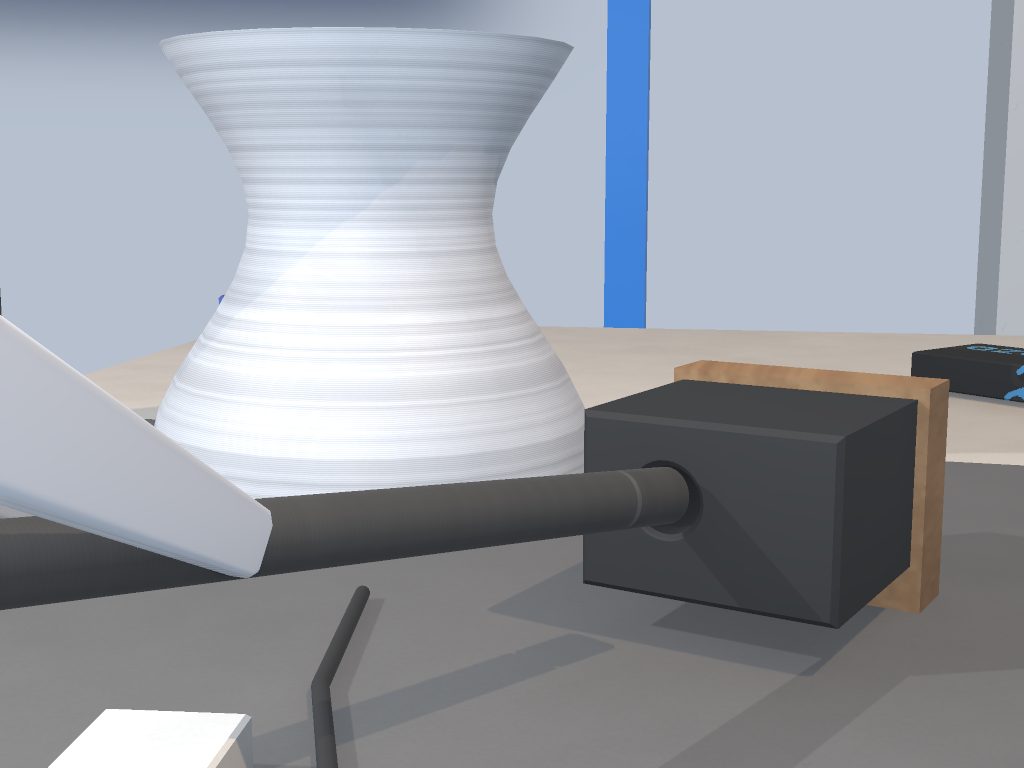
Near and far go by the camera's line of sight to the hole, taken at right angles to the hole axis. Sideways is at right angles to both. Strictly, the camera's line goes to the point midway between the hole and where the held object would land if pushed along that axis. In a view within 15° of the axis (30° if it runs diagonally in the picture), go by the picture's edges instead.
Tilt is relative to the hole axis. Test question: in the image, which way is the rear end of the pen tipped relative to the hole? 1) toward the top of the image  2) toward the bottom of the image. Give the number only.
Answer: 1
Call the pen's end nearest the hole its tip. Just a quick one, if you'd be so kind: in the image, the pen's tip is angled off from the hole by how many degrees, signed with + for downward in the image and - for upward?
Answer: +11°
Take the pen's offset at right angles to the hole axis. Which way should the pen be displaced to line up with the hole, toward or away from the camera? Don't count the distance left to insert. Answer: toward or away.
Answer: away
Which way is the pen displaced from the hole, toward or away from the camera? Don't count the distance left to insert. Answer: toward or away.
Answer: toward
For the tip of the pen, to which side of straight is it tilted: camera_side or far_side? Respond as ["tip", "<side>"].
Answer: ["tip", "camera_side"]
